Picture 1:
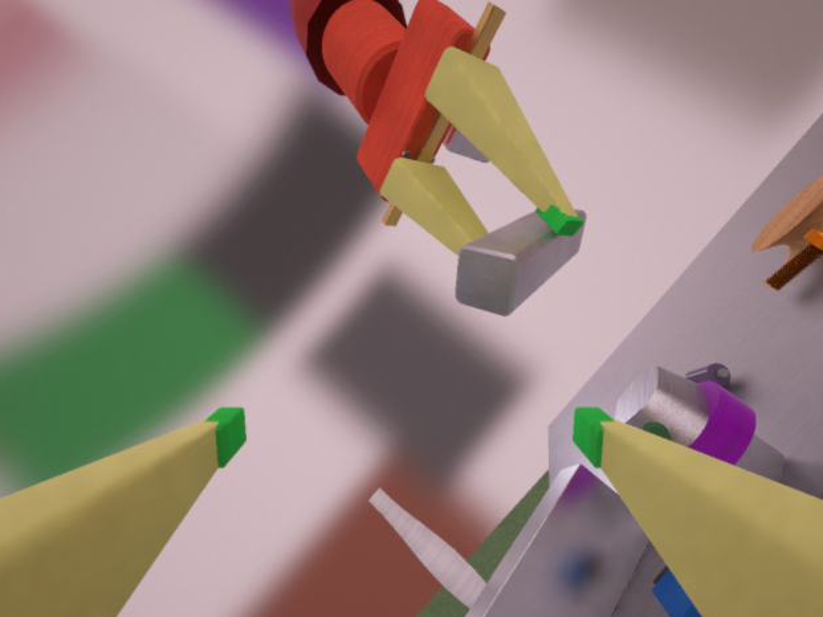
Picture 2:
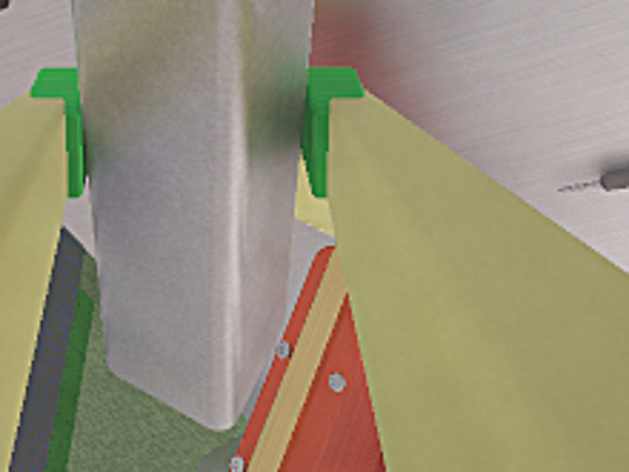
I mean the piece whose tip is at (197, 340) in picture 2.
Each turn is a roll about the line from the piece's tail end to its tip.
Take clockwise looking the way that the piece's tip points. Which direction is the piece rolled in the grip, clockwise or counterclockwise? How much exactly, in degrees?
28.5 degrees clockwise
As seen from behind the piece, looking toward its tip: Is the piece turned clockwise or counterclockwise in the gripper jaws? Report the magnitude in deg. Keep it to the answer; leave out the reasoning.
28.5 degrees clockwise
